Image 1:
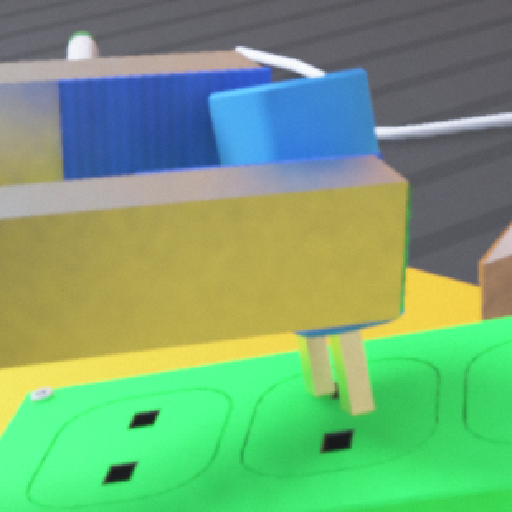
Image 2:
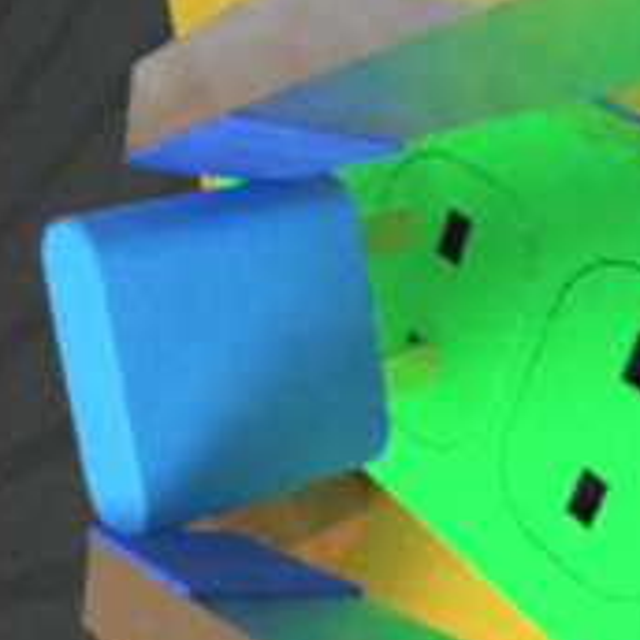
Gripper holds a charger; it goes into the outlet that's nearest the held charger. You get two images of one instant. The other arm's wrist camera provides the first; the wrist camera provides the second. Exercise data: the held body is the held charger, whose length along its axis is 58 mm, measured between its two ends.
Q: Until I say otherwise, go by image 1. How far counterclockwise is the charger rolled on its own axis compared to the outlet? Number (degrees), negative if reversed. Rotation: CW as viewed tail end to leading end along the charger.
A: 26
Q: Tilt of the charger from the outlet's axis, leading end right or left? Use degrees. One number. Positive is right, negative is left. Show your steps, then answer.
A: Leading end at (339, 402)
50 mm back along its center line: (290, 128)
If it were straight, that would be at (278, 139)
The difference has a component of 14.4 px right
At about 5.81 px/mm, that's 14.4 / 5.81 = 2.5 mm
Its tail end leans asin(2.5 / 50) = 3° that way, so its leading end points left
=> -3
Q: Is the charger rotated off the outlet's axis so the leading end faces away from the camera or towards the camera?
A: towards
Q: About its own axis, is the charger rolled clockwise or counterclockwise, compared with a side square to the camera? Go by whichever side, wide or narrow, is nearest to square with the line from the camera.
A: counterclockwise
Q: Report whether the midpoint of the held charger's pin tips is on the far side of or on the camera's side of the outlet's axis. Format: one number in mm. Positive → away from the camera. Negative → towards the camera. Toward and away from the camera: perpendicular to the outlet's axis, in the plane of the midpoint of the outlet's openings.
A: -1.2
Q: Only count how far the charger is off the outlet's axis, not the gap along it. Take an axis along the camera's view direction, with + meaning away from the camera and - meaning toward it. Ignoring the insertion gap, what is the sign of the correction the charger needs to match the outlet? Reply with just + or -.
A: +
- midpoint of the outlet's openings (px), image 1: (342, 413)
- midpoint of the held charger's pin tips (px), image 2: (422, 293)
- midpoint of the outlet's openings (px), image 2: (433, 299)
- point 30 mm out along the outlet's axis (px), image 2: (286, 304)
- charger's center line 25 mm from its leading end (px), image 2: (291, 328)
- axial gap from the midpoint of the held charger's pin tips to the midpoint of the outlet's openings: 2.9 mm
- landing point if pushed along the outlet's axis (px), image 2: (435, 292)
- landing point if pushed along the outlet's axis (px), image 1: (342, 416)
